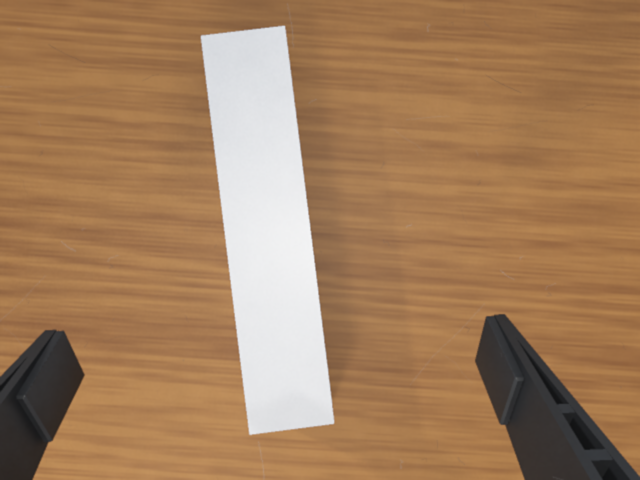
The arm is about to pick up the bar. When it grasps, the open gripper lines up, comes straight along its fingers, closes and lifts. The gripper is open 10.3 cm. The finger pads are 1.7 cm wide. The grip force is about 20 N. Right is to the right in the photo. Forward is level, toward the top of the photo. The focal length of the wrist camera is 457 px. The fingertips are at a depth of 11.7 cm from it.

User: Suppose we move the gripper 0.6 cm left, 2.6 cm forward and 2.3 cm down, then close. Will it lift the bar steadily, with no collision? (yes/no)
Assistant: no
